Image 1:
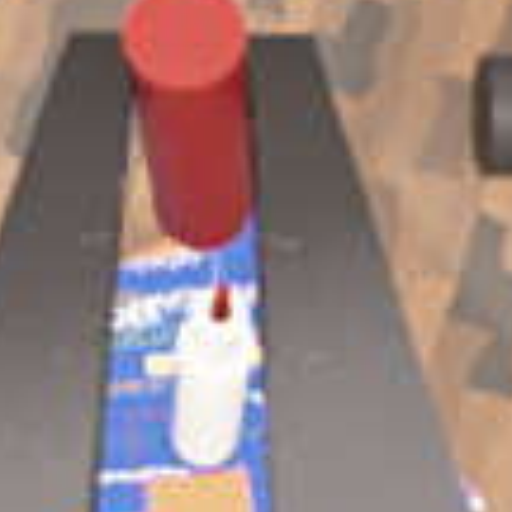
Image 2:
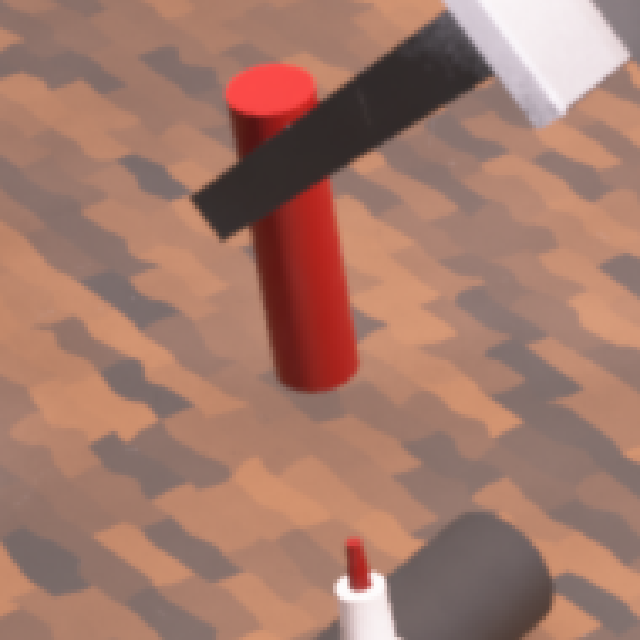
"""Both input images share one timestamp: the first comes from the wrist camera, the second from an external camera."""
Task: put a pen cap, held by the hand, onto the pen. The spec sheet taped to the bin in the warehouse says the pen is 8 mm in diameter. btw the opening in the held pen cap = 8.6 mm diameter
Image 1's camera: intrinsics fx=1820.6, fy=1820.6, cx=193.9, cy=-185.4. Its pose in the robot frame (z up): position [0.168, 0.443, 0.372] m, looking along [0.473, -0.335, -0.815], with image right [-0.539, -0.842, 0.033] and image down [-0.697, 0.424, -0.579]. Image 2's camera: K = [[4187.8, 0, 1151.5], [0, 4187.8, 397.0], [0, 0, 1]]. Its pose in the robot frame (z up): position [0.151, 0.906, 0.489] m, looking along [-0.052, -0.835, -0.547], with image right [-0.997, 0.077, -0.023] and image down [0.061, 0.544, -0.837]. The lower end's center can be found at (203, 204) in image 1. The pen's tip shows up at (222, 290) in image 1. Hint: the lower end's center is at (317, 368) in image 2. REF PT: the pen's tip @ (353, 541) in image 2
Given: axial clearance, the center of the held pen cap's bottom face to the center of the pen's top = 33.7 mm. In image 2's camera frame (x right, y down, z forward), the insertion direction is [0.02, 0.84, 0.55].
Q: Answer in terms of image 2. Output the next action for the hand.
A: Swing the pen cap's rear end 5 deg further from the camera, pivoting on its lower end. Move the pen cap 1.3 mm to the right and 4.2 mm further from the camera. Then guide it straight on.
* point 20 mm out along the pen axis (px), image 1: (230, 234)
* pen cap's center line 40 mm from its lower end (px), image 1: (188, 69)
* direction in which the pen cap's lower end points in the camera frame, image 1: [0.04, 0.53, 0.85]
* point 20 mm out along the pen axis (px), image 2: (336, 430)
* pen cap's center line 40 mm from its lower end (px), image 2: (279, 142)
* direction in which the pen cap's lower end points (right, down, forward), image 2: [0.01, 0.78, 0.62]
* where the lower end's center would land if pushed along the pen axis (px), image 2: (347, 558)
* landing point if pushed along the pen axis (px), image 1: (194, 303)
